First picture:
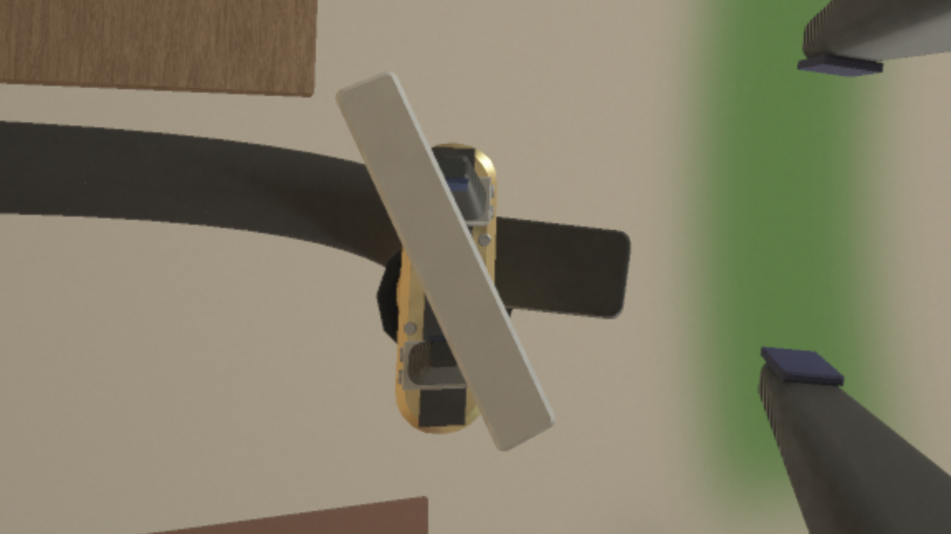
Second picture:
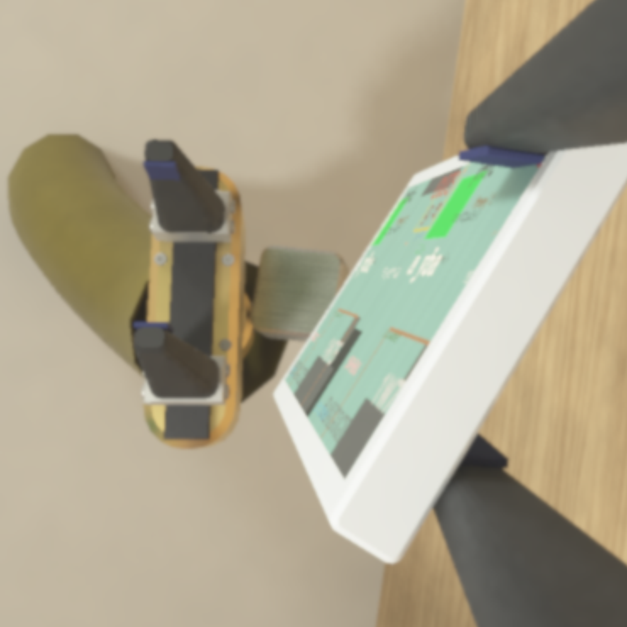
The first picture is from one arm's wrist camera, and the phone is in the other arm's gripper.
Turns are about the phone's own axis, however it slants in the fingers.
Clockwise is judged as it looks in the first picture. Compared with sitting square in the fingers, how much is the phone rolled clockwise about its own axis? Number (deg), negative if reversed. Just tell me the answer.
-26
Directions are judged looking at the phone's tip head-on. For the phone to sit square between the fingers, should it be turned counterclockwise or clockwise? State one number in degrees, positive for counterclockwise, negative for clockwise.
-26
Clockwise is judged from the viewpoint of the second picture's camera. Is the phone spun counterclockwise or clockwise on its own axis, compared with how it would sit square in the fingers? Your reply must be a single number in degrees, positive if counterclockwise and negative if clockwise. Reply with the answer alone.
-26
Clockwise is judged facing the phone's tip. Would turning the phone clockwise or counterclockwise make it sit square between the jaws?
Clockwise
